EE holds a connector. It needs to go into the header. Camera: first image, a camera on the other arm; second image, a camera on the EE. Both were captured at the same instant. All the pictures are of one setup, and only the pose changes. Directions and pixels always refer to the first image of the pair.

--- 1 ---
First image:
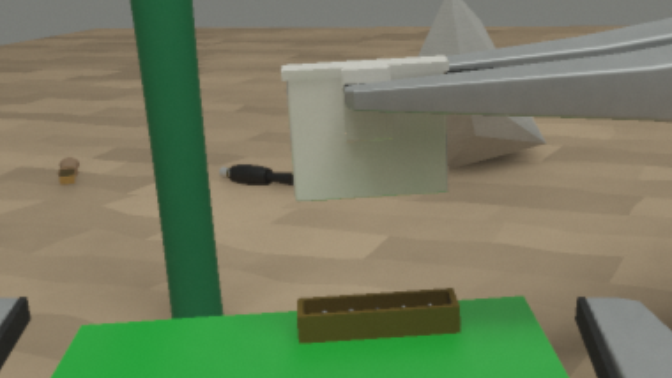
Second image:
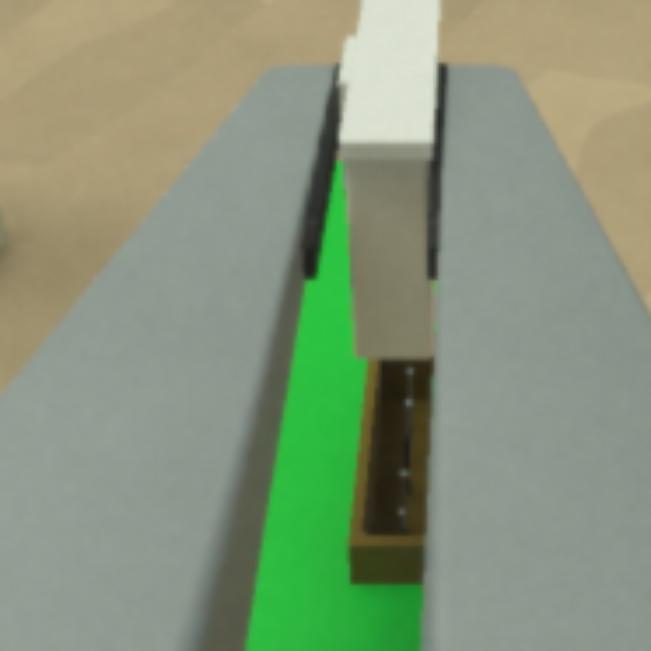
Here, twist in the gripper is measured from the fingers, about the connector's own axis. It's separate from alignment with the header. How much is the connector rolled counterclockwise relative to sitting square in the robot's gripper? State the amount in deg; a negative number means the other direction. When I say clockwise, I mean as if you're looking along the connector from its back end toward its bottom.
0

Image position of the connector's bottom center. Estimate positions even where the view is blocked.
(371, 192)

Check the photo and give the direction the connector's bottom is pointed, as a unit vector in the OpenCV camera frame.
[0.05, 0.95, 0.31]

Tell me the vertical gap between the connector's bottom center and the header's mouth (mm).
26

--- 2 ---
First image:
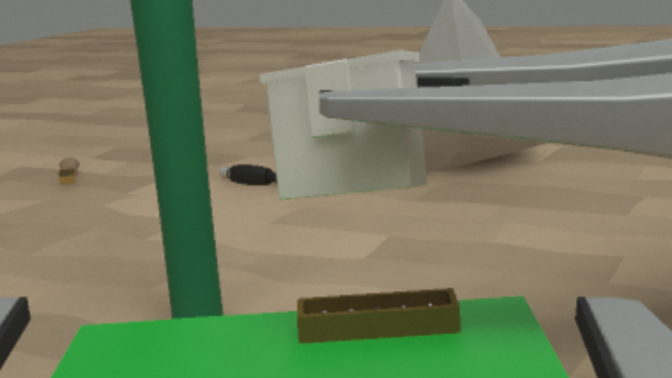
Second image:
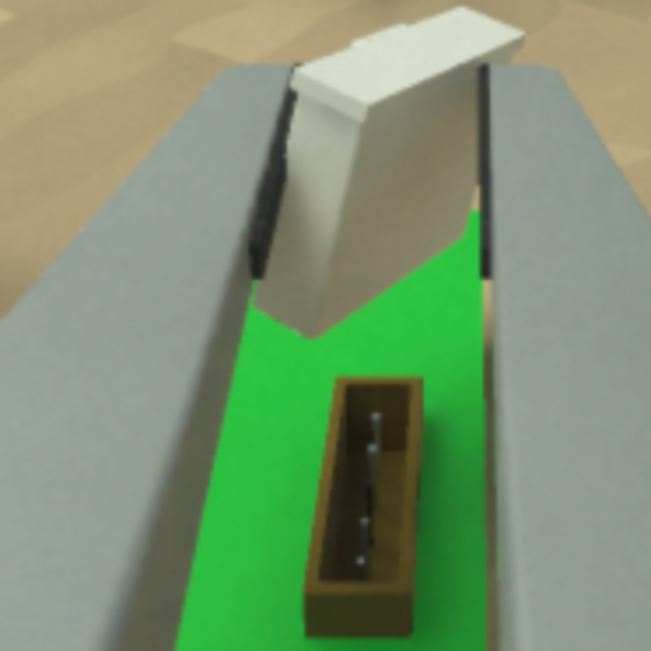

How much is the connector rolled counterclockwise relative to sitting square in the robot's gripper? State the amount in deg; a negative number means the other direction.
-29

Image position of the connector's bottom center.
(351, 192)

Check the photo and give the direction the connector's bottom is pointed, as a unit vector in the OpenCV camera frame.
[0.11, 0.99, 0.08]

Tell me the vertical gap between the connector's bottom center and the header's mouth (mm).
26

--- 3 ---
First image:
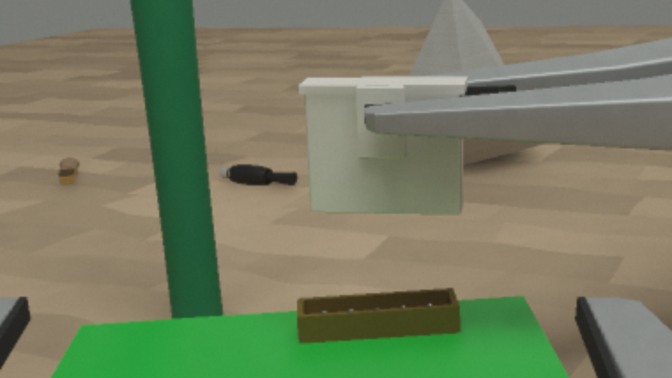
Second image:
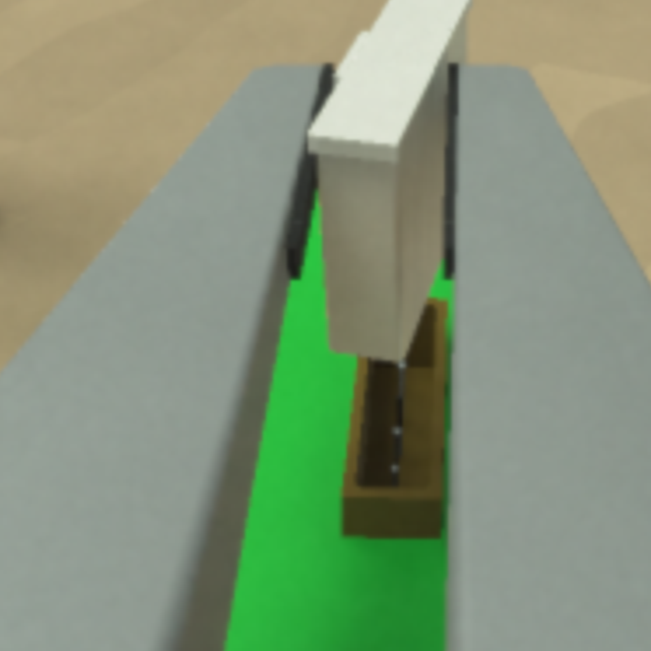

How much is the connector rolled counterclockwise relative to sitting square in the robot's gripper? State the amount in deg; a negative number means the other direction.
-12

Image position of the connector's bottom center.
(387, 207)

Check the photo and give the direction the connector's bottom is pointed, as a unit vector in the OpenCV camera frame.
[0.03, 0.94, 0.34]

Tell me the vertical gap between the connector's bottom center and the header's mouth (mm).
22

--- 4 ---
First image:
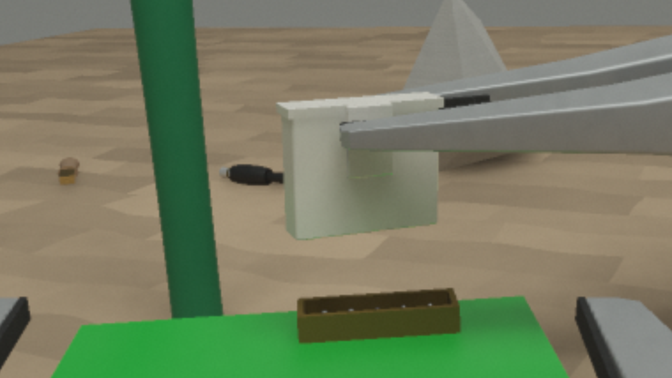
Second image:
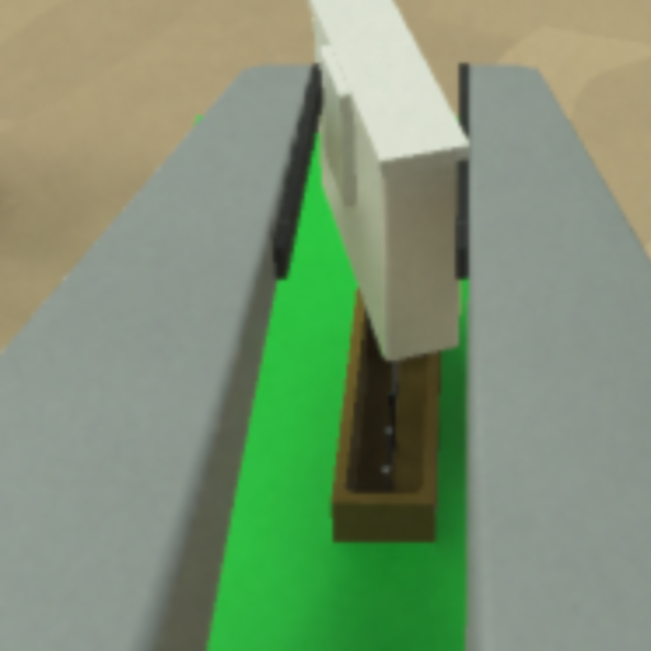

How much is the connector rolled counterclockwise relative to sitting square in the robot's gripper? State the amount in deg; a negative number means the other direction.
+18

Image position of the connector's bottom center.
(362, 227)

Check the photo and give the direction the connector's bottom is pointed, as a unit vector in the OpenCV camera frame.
[0.01, 0.95, 0.30]

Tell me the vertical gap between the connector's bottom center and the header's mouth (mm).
18
